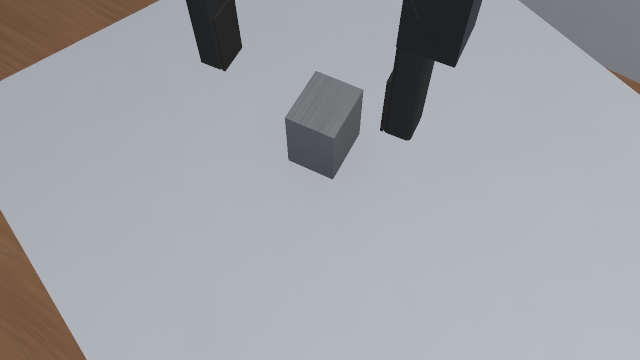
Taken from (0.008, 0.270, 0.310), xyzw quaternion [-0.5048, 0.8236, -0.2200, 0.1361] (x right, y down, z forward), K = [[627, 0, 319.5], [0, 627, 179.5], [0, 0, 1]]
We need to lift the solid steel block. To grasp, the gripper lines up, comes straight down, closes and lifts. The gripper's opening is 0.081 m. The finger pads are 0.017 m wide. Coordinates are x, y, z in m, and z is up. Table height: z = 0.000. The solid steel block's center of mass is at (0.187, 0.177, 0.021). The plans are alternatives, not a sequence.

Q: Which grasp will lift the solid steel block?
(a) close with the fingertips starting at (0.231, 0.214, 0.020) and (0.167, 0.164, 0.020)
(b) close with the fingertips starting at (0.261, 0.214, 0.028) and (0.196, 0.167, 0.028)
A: (a)

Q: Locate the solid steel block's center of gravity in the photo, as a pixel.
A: (324, 126)

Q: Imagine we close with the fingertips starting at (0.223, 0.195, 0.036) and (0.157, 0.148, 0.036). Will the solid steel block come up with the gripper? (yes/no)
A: yes

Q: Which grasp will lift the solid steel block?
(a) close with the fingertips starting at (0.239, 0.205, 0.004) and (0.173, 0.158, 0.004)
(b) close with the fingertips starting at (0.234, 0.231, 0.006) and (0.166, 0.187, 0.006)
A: (a)

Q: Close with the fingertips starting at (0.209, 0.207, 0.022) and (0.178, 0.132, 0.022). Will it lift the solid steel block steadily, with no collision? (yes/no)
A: yes

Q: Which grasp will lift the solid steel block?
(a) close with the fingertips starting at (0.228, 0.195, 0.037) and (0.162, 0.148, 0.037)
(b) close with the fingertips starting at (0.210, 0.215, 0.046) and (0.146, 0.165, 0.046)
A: (a)

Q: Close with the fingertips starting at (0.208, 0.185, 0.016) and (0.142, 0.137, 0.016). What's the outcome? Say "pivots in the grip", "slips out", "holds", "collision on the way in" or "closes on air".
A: holds
